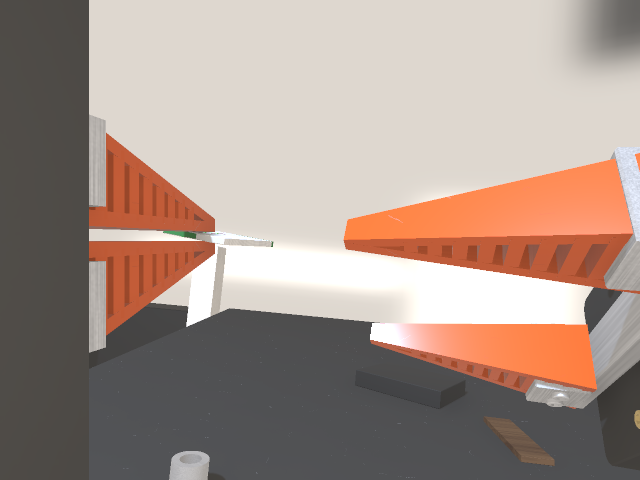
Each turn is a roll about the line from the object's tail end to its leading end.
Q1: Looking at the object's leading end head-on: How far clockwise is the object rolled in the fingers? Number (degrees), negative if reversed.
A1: -9
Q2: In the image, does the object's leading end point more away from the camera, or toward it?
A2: away
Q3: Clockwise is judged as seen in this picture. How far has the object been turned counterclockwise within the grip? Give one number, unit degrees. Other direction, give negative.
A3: -9
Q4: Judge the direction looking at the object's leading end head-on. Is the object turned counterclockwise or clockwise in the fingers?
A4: counterclockwise
